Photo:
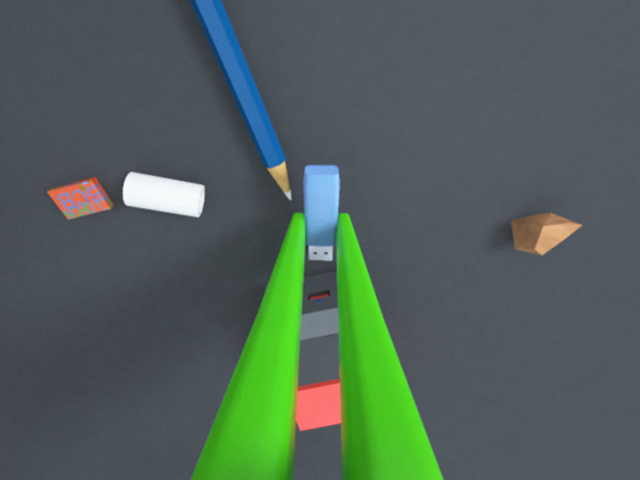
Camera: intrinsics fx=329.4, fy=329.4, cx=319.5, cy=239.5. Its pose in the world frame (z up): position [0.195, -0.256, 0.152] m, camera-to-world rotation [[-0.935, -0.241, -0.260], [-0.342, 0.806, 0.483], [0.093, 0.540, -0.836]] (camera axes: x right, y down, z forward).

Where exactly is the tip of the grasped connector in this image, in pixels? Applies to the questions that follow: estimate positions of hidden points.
[320, 257]

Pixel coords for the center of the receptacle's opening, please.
[318, 294]

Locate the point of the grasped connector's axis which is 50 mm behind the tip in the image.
[321, 176]

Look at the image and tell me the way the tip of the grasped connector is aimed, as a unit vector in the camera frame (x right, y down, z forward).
[-0.01, 0.70, 0.72]

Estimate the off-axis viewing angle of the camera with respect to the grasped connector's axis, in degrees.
41 degrees

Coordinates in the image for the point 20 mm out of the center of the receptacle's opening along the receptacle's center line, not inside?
[311, 265]

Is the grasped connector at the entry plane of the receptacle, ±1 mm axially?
no

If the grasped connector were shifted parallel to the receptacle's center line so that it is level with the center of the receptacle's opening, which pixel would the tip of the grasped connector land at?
[327, 286]

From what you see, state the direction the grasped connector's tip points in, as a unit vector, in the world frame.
[-0.35, 0.91, -0.23]

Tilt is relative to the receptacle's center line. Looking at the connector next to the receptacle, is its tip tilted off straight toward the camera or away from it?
Its tip is tilted off away from the camera.

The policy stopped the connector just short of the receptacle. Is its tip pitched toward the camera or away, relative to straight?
Its tip is pitched away from the camera.

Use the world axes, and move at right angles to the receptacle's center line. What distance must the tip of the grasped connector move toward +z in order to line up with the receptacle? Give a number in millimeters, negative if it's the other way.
5.1

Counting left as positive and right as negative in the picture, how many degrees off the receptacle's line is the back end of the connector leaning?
-8°

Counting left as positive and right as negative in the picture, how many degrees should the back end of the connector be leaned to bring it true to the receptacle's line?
8°

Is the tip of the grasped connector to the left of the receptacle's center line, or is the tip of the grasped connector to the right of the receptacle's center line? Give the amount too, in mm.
right, 5.4 mm

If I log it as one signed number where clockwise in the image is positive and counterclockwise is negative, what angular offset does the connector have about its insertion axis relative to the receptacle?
7°

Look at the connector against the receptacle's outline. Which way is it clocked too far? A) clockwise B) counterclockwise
A

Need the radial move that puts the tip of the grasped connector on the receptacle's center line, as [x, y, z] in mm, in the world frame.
[4.4, 2.6, 5.1]

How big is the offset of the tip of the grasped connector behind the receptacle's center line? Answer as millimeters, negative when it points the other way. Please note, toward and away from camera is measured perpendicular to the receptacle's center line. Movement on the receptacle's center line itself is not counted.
4.9
